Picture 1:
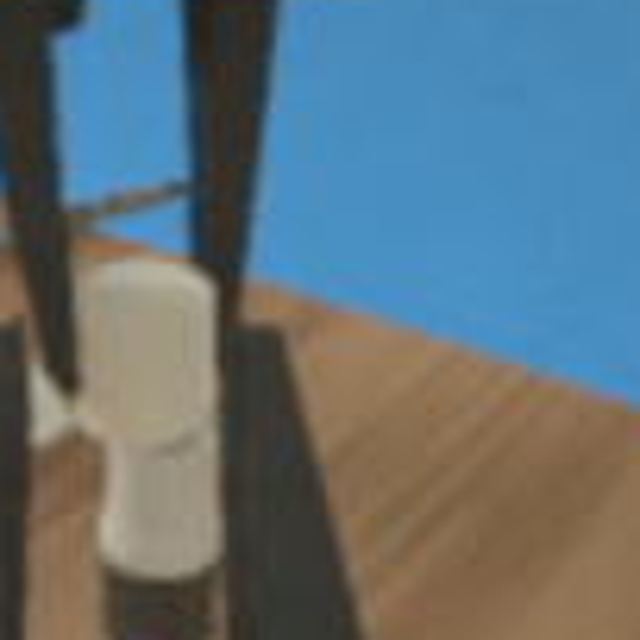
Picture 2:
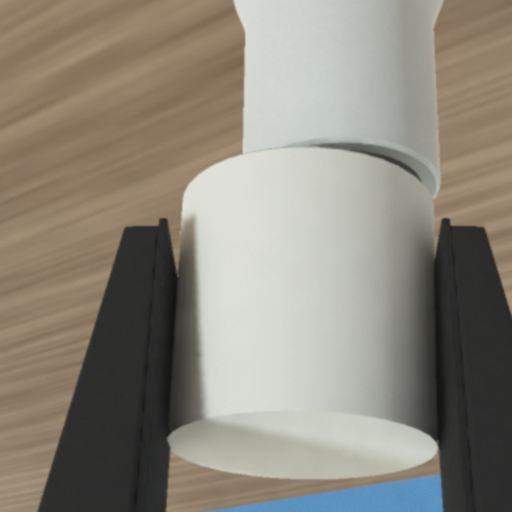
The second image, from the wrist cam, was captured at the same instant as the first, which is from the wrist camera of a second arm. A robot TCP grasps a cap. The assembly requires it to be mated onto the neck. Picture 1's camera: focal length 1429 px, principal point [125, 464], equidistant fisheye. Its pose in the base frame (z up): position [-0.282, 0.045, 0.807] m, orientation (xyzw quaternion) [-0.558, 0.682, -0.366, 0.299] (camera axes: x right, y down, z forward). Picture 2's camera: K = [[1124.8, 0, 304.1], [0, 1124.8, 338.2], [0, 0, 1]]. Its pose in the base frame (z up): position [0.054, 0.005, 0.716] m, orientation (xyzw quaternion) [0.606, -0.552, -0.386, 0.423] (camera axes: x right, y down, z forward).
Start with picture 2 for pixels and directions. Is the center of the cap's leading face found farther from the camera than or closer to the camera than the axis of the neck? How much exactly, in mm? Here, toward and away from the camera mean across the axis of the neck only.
Closer, 1 mm

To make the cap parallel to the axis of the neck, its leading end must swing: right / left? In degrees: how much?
Left, 1°

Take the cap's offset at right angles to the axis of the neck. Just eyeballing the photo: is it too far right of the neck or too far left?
It's too far left.

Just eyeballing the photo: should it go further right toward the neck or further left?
It should go further right.

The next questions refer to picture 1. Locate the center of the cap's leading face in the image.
[143, 411]

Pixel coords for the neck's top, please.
[162, 421]

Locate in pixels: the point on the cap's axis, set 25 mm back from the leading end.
[142, 296]

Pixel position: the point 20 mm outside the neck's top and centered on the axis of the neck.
[163, 330]

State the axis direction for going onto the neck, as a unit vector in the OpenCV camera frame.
[0.00, 0.83, 0.55]

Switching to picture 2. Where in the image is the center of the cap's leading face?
[308, 207]

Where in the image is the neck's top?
[341, 190]

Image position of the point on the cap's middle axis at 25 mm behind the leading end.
[302, 438]

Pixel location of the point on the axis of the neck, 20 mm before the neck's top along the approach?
[343, 369]

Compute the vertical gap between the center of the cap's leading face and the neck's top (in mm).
2 mm

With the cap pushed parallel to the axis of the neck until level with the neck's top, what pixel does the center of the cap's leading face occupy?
[307, 187]

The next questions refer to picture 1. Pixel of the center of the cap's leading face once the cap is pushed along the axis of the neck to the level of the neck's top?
[143, 421]

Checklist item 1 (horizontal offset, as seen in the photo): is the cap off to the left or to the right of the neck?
Left

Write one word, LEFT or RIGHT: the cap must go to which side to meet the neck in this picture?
RIGHT

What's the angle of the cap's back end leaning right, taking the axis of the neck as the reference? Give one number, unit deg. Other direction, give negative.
-1

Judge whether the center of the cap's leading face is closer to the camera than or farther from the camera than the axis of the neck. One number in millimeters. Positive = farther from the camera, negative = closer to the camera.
0
